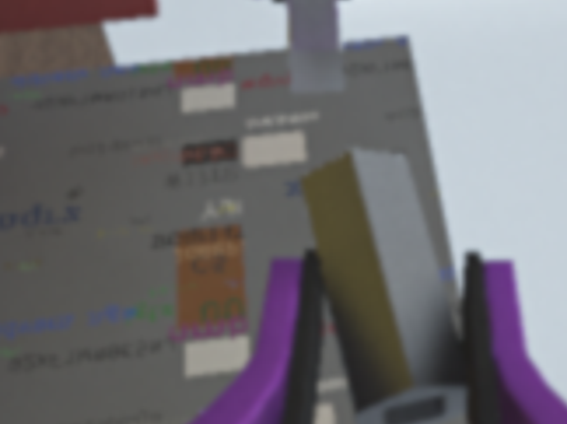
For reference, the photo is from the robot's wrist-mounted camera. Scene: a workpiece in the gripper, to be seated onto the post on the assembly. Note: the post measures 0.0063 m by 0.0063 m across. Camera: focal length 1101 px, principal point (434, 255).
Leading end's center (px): (353, 181)
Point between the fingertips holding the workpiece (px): (392, 288)
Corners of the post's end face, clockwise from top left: (288, 51), (343, 49), (344, 90), (291, 93)
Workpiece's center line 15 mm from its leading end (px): (383, 293)
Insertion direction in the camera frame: [-0.12, -0.76, 0.64]
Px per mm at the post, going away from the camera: 6.6
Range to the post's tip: 13.3 cm
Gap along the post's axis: 0.0121 m
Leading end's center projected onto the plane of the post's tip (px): (346, 110)

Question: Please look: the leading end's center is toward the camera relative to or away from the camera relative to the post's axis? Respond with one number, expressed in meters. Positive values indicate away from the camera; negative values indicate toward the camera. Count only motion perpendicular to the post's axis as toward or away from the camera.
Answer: 0.0064

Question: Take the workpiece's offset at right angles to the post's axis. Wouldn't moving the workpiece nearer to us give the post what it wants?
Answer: Yes

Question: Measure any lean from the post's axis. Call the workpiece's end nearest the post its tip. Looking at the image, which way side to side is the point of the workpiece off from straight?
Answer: Left

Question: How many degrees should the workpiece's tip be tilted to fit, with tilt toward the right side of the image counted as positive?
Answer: 8°

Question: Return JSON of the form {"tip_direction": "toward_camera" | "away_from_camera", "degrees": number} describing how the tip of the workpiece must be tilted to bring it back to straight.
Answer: {"tip_direction": "away_from_camera", "degrees": 12}

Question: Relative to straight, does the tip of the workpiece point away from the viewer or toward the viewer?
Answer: toward

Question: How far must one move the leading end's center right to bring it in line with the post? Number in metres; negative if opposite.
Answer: -0.0032

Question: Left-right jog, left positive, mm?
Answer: 3.2 mm

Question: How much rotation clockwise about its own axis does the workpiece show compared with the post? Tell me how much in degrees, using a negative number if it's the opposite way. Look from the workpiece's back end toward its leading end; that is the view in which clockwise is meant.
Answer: -3
